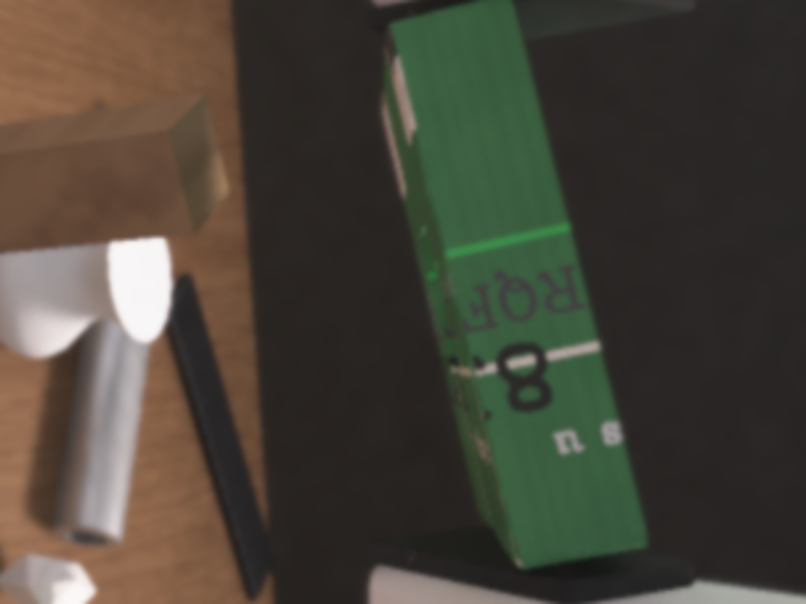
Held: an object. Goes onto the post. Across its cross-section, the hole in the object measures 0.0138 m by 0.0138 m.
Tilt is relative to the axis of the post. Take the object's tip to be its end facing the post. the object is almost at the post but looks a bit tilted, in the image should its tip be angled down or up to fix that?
its tip should be angled up.

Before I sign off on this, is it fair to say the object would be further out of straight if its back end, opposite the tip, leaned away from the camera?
Yes

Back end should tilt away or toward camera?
toward

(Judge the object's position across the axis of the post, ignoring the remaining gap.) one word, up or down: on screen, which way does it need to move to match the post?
up

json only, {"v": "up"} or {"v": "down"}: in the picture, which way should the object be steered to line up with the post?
{"v": "up"}

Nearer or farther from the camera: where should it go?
farther
